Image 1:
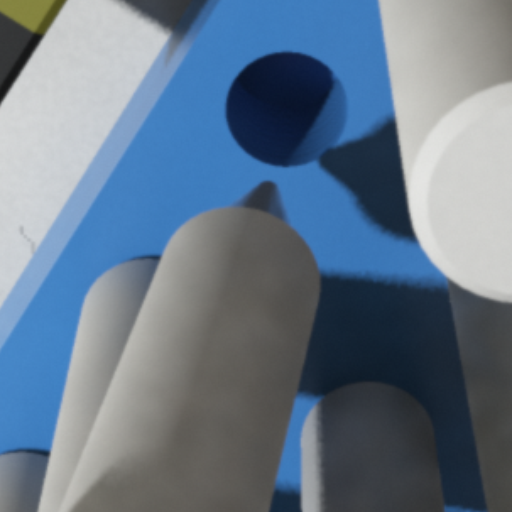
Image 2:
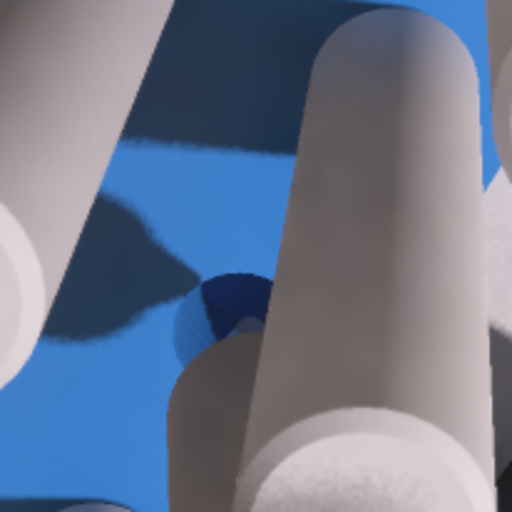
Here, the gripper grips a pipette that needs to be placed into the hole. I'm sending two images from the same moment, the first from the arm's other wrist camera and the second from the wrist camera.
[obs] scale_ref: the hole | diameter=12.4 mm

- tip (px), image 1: [268, 191]
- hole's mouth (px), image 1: [286, 110]
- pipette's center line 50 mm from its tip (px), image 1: [178, 472]
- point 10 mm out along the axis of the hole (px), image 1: [286, 146]
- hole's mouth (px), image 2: [241, 336]
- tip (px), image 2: [250, 329]
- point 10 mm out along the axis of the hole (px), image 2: [231, 384]
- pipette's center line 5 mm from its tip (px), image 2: [252, 351]
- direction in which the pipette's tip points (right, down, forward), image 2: [-0.15, -0.35, 0.92]
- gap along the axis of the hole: 9.6 mm
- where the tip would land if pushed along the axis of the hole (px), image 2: [258, 285]
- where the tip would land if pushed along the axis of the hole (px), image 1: [268, 155]
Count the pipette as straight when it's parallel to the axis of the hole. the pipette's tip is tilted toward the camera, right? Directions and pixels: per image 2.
no
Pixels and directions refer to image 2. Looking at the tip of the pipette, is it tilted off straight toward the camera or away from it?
Away
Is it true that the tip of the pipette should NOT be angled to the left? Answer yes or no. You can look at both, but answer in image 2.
yes
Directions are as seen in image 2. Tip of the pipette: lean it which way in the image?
Right
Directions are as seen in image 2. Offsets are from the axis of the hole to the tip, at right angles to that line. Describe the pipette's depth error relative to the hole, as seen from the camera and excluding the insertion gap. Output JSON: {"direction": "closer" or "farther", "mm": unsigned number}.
{"direction": "closer", "mm": 5.2}
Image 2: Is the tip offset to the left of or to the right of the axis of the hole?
right
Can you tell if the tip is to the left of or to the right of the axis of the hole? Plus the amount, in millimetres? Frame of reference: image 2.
right, 0.6 mm
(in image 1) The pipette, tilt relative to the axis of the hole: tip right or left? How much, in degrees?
right, 7°
